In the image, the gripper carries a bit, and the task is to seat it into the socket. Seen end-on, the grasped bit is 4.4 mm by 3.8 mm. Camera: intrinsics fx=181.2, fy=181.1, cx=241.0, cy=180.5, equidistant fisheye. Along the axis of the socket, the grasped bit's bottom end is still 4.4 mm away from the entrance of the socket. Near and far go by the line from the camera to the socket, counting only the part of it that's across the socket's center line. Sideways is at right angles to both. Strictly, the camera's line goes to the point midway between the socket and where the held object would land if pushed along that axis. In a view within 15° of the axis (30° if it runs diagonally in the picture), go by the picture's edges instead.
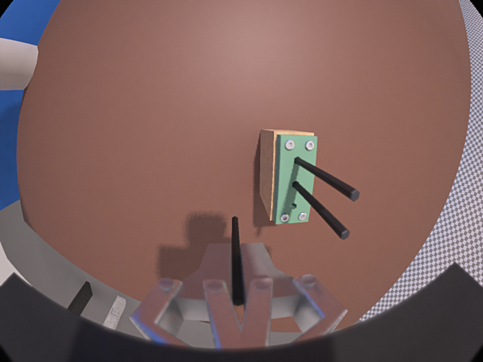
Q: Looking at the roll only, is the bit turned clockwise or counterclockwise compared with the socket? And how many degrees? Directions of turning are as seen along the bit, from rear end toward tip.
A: Unclear from this view: probably between 32° clockwise and 9° counterclockwise. A closer look or another angle would help.
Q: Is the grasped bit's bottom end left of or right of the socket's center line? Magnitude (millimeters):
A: 37.6 mm left
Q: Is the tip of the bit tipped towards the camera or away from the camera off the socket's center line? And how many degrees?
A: 3° away
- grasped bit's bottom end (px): (234, 219)
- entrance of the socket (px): (293, 206)
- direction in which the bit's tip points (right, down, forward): [-0.05, -0.25, 0.97]
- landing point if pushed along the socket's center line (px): (234, 215)
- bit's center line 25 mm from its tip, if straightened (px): (236, 243)
